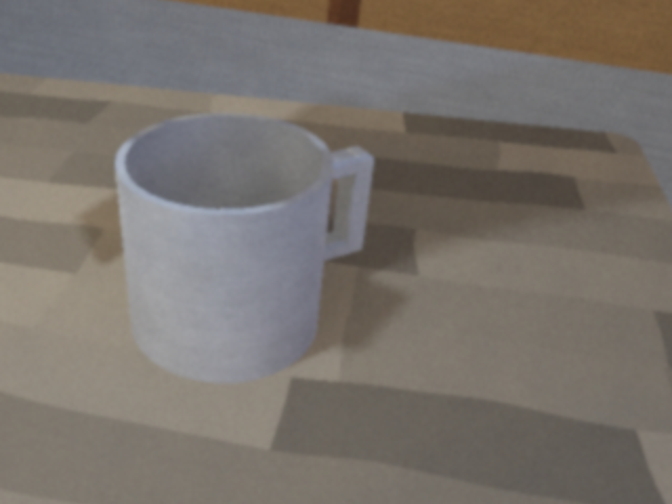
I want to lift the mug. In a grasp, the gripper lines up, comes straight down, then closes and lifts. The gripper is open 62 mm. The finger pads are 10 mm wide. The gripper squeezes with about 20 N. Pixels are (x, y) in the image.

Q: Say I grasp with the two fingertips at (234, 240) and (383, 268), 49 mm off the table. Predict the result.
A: It's held firmly, and lifts cleanly.
